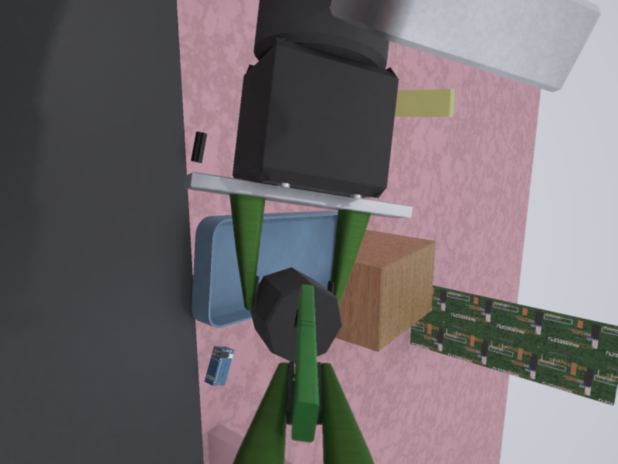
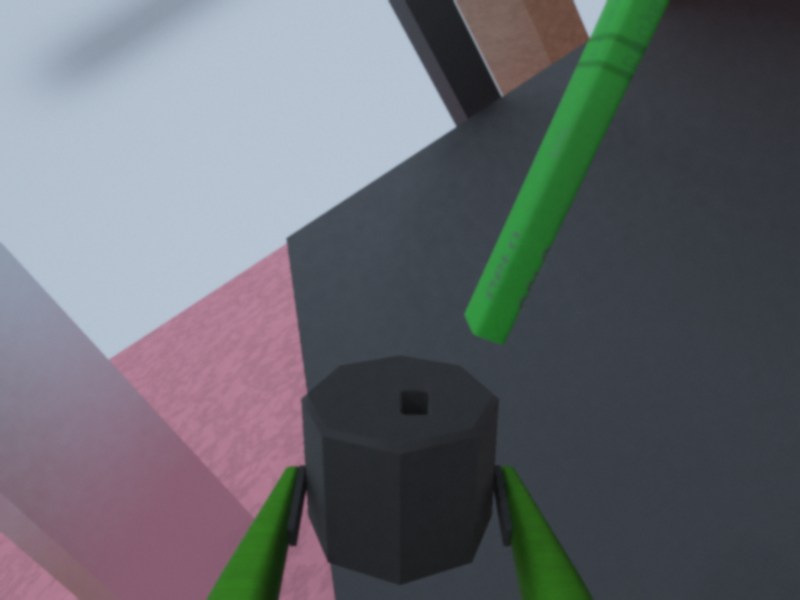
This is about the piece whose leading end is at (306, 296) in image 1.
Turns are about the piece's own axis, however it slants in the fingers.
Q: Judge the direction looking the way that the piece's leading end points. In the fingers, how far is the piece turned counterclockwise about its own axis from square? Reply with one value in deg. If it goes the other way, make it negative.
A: -7
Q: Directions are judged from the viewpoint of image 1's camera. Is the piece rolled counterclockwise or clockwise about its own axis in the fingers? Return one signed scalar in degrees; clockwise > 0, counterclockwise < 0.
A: 7
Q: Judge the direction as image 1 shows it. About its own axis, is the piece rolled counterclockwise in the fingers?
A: no
